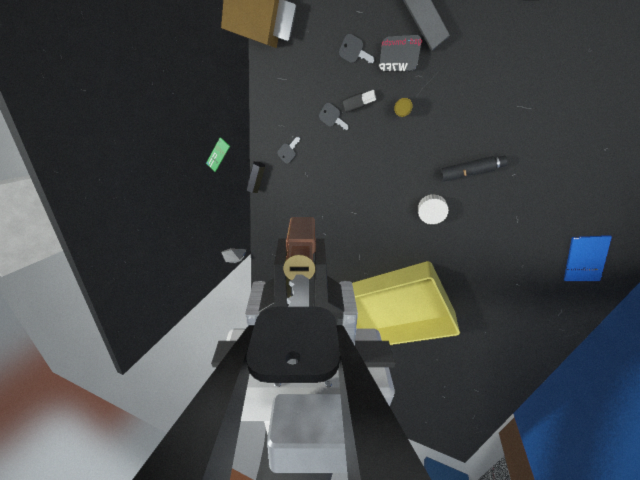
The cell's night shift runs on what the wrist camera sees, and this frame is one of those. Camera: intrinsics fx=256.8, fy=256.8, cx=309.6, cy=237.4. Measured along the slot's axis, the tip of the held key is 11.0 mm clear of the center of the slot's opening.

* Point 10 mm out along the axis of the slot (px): (298, 282)
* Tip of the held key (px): (299, 276)
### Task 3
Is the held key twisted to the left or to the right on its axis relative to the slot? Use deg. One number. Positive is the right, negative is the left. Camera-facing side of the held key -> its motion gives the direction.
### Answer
0
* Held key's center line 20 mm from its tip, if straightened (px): (296, 311)
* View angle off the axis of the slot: 33 degrees
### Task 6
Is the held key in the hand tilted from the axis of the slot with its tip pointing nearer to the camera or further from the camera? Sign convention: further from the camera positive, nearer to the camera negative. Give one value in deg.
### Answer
0
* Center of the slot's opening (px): (299, 268)
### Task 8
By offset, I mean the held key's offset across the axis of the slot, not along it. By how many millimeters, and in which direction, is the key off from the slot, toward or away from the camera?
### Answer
3.5 mm toward the camera
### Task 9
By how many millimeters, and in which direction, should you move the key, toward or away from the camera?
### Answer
3.5 mm away from the camera
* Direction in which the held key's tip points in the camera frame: [0.00, -0.43, 0.90]
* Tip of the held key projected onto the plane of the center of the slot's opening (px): (300, 262)
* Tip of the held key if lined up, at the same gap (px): (298, 283)
